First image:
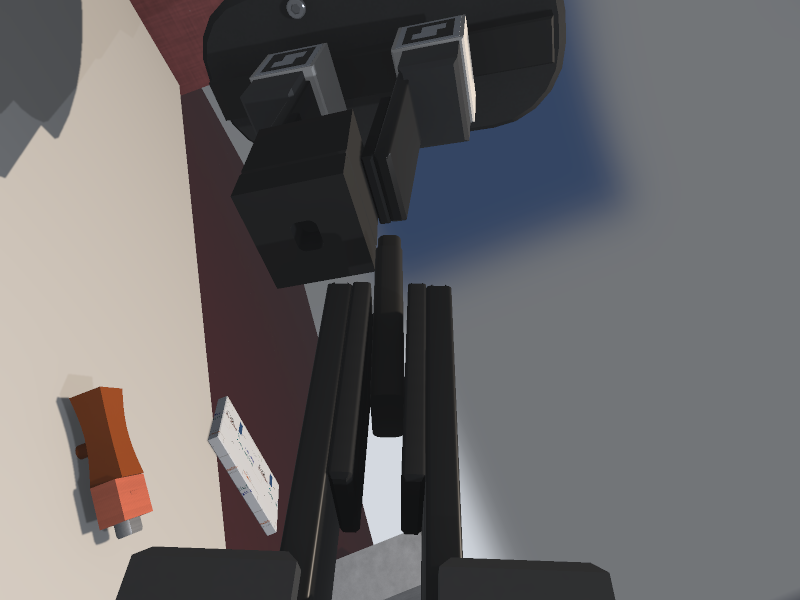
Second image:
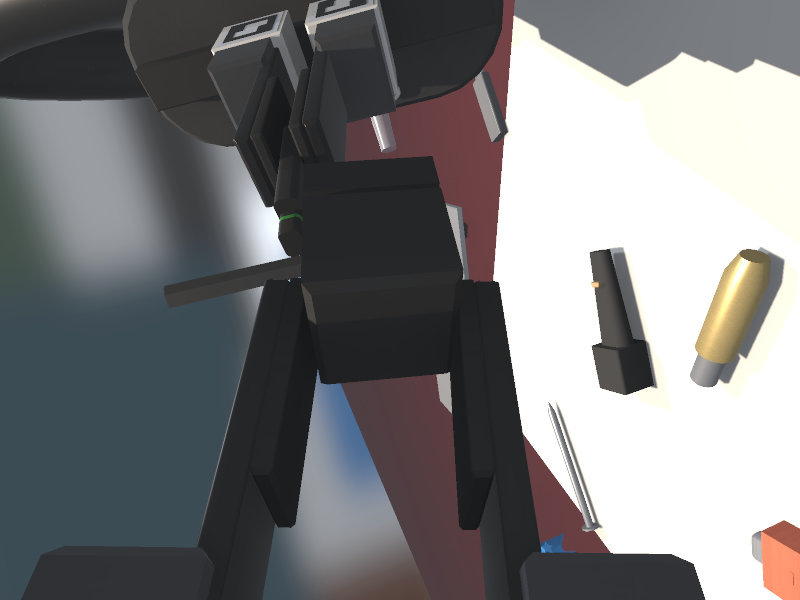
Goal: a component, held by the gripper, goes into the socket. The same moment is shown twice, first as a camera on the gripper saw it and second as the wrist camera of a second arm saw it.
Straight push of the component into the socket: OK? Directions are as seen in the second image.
Not yet. Swing the component's rear end 4 degrees toward the camera, pivoting on its leading end. Turn it 13 degrees counterclockwise, as seen from its rear end. Shift the component 12.2 mm right and 5.6 mm toward the camera. Then slide it straight in.
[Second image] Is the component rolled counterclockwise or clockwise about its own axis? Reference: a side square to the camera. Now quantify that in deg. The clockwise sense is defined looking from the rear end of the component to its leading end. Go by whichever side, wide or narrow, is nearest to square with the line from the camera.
24 degrees clockwise
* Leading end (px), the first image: (389,246)
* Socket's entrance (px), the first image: (307,236)
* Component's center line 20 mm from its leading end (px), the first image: (388,341)
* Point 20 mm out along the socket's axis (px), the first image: (288,324)
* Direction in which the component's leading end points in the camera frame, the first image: [-0.01, -0.72, 0.69]
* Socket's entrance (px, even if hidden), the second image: (371,215)
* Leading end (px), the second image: (293,243)
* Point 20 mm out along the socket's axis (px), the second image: (363,144)
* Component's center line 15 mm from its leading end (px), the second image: (297,192)
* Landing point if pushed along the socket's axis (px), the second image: (292,245)
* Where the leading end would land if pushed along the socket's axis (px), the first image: (389,245)
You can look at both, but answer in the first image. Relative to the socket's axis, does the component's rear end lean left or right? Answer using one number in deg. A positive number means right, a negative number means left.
1
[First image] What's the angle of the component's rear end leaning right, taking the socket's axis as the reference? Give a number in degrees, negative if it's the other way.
1
